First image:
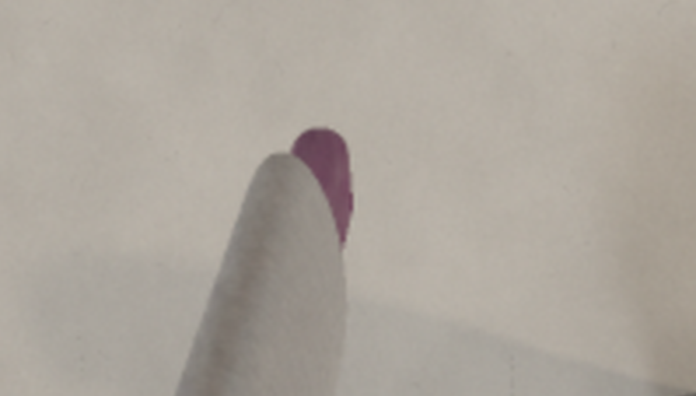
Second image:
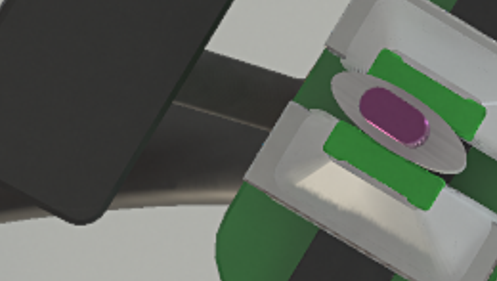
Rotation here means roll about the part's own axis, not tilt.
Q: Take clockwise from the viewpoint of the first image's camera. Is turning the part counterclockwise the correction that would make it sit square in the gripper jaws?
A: No
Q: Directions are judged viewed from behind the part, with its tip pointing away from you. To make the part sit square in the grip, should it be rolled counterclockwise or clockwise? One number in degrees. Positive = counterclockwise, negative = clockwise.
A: -3
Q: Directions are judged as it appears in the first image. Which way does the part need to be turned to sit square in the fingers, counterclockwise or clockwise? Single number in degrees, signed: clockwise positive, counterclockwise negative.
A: 3
